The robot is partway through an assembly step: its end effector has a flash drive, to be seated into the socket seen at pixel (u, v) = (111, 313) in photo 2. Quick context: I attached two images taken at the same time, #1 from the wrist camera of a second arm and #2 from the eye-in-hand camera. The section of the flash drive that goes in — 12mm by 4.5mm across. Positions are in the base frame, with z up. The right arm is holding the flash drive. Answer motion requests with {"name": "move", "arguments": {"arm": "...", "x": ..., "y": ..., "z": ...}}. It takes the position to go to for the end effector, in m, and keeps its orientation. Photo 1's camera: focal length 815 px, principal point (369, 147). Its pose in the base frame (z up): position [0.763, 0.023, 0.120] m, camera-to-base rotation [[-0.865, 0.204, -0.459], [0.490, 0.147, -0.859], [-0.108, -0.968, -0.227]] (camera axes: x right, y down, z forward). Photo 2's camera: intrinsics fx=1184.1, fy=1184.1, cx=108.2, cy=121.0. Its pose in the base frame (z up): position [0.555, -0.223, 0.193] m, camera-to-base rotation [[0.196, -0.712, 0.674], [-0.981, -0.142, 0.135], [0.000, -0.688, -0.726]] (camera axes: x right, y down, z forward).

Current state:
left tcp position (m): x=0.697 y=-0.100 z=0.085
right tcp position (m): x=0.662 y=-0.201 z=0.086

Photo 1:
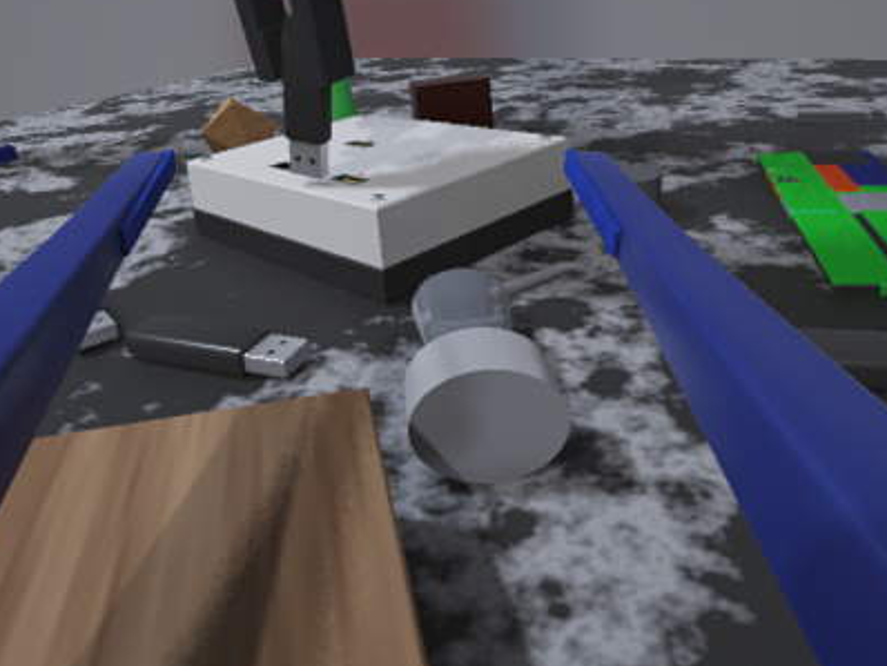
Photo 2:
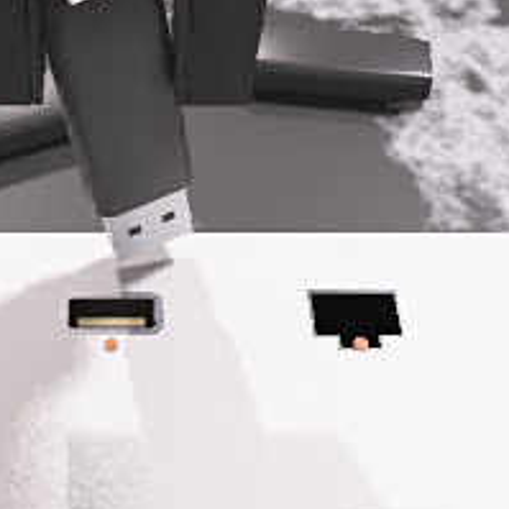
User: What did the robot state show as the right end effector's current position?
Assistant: x=0.662 y=-0.201 z=0.086
